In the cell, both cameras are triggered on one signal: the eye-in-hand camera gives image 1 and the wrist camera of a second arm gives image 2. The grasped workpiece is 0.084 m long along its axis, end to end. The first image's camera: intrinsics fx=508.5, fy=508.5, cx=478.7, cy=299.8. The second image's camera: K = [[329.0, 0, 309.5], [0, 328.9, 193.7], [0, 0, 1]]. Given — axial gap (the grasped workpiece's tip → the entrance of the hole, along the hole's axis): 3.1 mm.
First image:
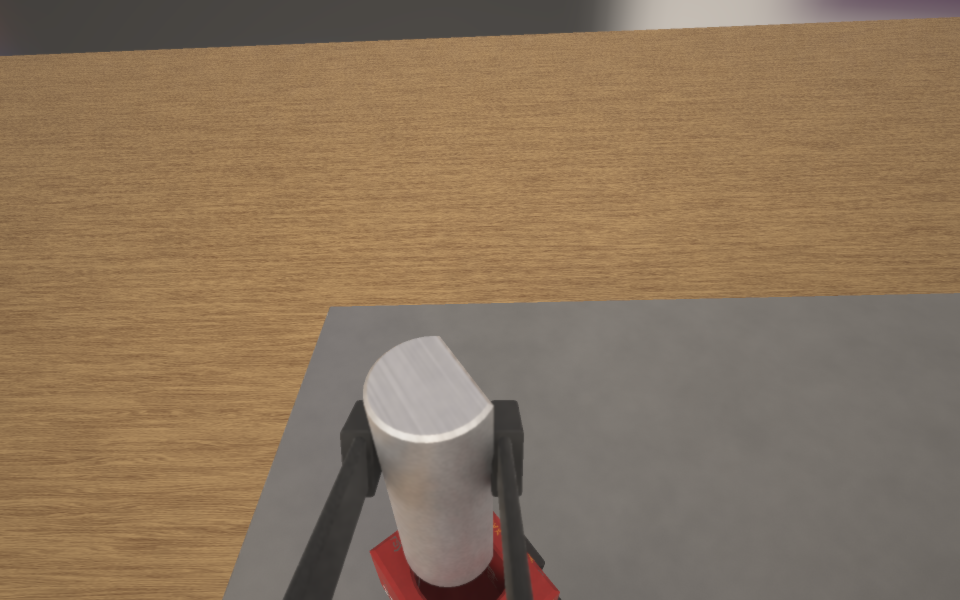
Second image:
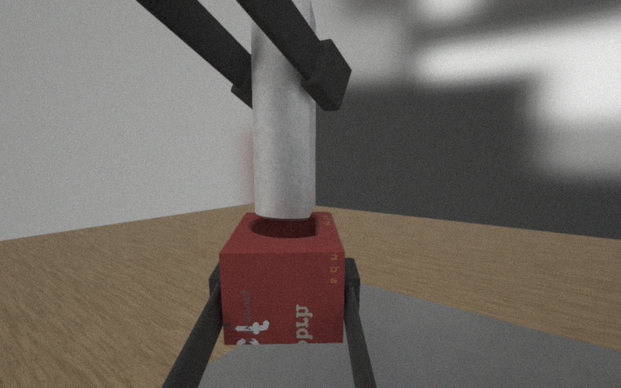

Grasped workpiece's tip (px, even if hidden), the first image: (450, 537)
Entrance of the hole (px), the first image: (462, 556)
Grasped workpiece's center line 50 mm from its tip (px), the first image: (440, 459)
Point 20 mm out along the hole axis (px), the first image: (461, 533)
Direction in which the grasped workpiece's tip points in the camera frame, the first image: [0.02, 0.75, 0.66]
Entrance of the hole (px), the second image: (291, 224)
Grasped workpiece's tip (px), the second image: (291, 213)
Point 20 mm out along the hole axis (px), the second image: (291, 177)
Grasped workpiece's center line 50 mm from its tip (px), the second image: (291, 96)
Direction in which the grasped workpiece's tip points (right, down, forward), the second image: [0.00, 0.99, 0.15]
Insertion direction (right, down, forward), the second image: [0.00, 0.98, 0.20]
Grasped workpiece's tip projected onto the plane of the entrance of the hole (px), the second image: (291, 219)
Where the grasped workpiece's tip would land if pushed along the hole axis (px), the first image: (450, 541)

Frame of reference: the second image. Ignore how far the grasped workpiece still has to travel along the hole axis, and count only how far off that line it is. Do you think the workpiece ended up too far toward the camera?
No

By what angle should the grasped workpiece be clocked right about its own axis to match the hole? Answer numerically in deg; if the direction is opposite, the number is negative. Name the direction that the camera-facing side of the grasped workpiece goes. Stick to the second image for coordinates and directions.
+7

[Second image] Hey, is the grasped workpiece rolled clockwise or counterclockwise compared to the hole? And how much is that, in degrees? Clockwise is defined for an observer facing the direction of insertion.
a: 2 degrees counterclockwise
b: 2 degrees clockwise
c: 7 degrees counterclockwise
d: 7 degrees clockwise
d

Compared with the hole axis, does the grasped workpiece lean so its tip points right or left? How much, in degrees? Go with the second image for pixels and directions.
0 degrees

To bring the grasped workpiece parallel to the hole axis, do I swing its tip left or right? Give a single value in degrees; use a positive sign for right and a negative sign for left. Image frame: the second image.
0

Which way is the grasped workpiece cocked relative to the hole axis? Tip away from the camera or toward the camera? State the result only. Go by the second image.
Toward

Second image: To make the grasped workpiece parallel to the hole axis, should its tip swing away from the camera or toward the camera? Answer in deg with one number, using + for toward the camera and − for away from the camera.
-3
